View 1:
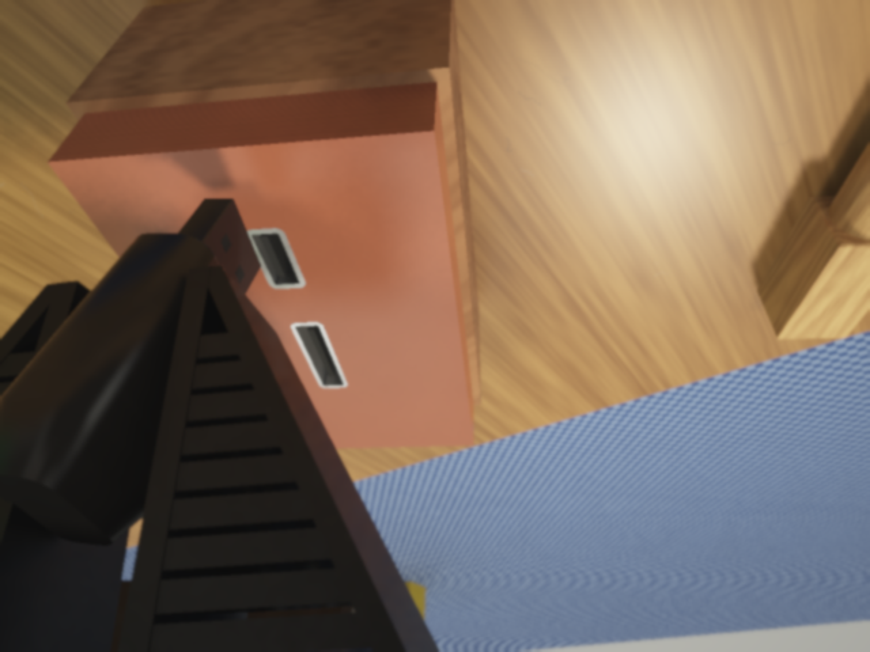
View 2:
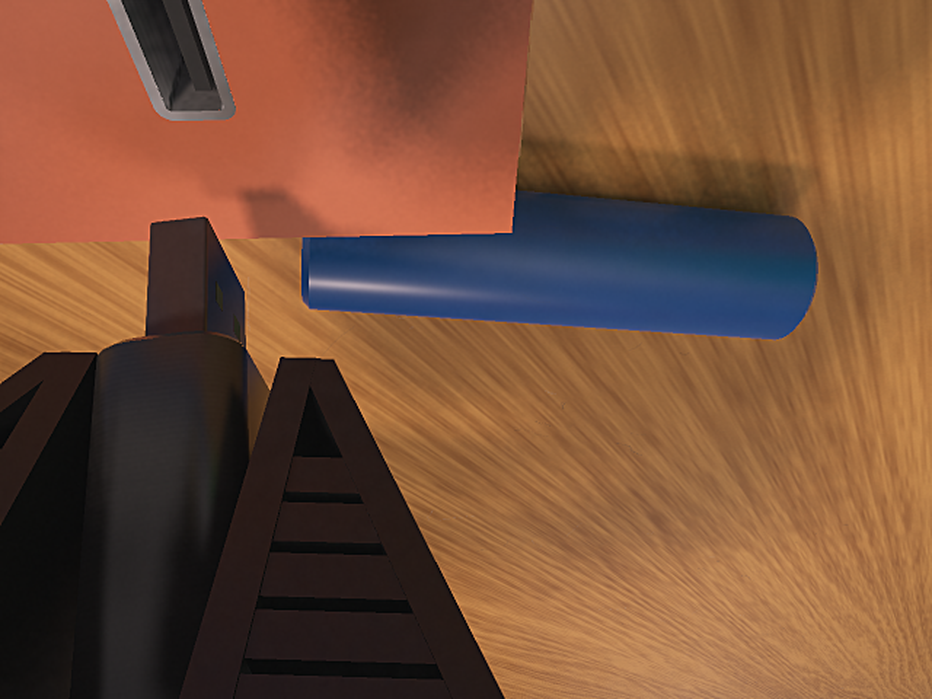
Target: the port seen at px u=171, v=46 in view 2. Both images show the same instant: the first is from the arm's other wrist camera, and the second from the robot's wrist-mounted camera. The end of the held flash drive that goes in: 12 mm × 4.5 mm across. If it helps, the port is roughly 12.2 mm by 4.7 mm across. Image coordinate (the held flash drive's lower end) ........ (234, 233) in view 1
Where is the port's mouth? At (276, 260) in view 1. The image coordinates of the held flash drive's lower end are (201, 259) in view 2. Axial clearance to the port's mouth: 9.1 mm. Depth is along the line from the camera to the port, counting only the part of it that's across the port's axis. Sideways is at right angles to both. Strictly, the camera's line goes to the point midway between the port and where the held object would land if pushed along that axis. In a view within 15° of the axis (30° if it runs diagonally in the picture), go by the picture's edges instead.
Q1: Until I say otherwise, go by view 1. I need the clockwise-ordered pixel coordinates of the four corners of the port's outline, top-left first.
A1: (250, 234), (278, 232), (300, 283), (275, 285)

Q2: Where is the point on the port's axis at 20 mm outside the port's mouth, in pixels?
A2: (249, 354)

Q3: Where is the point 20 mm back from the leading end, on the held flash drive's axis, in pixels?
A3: (167, 335)

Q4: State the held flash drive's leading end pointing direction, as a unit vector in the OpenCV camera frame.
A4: [0.16, -0.71, 0.69]

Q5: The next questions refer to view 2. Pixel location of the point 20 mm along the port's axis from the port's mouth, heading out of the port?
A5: (114, 248)

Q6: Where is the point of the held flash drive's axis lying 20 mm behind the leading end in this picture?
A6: (199, 482)

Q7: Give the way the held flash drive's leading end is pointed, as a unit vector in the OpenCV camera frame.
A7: [-0.15, -0.89, 0.44]

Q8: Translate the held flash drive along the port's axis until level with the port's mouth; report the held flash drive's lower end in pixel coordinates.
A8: (216, 182)

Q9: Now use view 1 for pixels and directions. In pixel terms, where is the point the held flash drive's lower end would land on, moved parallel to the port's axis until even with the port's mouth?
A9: (249, 192)

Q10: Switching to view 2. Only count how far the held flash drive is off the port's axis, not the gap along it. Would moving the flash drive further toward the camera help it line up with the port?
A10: Yes

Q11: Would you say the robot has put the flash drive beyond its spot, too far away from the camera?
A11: Yes

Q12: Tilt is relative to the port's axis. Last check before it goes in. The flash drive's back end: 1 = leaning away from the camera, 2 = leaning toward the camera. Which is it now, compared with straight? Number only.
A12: 1

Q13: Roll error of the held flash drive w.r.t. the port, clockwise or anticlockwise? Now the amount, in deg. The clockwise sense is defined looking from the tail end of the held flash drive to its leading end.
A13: 0°

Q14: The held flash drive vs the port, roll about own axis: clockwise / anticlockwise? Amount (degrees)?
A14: 0°

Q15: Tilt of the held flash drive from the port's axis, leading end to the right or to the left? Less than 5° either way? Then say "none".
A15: left

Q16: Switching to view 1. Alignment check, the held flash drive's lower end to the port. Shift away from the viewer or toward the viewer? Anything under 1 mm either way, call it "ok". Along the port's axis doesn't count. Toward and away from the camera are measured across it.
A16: away

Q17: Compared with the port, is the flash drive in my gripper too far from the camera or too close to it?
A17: It's too close to the camera.
